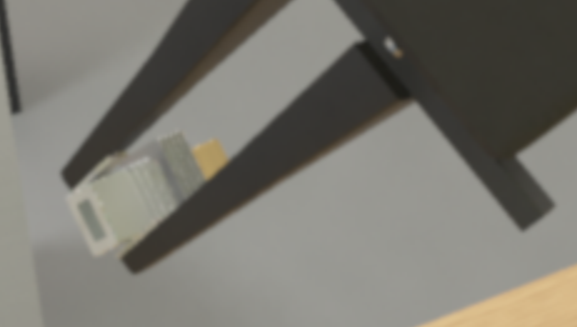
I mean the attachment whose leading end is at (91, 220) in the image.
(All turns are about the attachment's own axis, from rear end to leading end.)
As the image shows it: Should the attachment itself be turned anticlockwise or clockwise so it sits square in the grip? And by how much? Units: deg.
Anticlockwise, 13°
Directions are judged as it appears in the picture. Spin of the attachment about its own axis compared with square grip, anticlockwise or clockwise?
Clockwise
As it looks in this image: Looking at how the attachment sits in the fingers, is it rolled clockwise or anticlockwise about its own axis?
Clockwise
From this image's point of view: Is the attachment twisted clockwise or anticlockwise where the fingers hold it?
Clockwise
